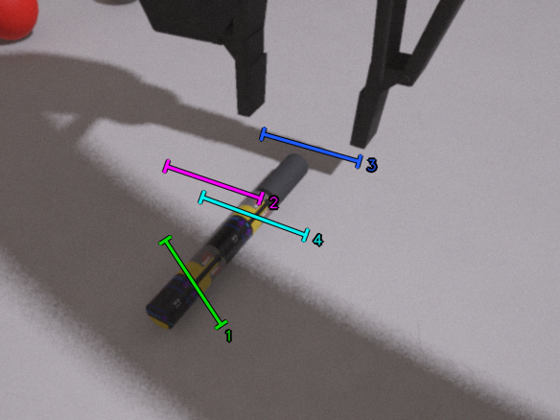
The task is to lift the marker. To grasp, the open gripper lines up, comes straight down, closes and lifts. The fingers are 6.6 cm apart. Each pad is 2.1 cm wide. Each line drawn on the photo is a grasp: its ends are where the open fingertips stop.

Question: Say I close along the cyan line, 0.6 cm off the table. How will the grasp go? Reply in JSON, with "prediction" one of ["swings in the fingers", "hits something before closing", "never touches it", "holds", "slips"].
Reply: {"prediction": "holds"}
